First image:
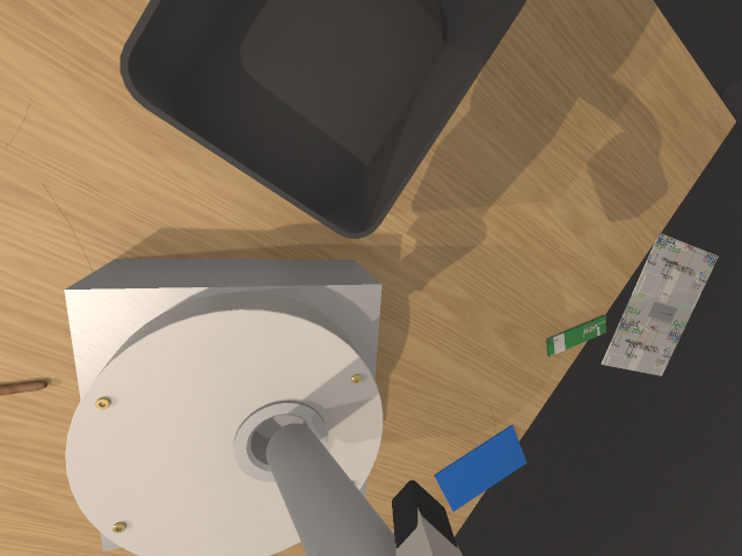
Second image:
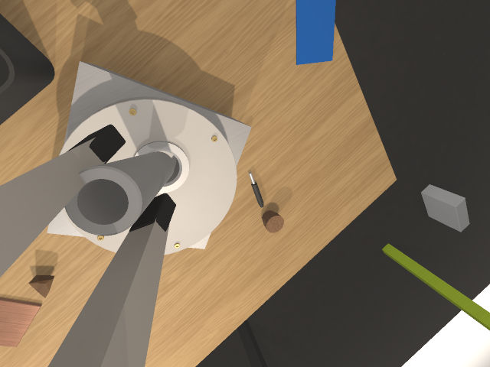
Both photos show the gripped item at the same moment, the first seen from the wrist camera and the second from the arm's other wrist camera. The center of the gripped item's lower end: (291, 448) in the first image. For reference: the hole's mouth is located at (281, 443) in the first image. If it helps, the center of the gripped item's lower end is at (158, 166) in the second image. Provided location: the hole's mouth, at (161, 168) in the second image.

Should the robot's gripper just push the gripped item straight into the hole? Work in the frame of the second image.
Not yet. Swing the gripped item's tail end 9 deg right and 14 deg away from the camera, pivoting on its tip. Move the gripped item 4.9 mm away from the camera. Then push it straight in.
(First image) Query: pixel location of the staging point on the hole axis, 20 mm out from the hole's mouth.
(285, 475)
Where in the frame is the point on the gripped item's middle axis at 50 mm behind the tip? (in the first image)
(329, 512)
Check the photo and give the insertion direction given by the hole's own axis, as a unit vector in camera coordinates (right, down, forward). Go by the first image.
[-0.29, -0.26, 0.92]
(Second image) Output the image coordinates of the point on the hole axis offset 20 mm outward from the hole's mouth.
(163, 177)
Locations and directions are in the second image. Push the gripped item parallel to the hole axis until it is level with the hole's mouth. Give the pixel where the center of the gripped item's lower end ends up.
(158, 163)
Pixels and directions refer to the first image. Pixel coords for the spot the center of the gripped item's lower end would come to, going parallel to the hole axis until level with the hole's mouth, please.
(290, 435)
